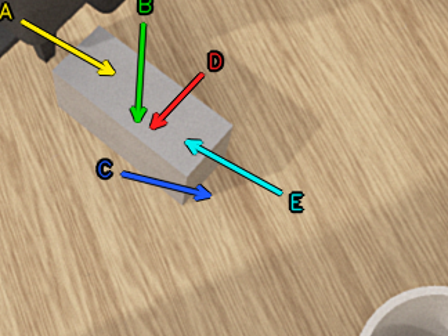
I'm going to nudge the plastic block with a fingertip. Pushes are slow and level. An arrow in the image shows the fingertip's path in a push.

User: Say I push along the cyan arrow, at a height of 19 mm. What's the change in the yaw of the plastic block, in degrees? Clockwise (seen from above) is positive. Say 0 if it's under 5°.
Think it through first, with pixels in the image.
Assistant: The push goes from (280, 192) to (187, 142).
In the image, it goes mostly left.
The center of mass is at (140, 115).
The push's line passes through the center of mass.
Pushing left, through the center of mass, slides it with almost no turn.
Answer: 0
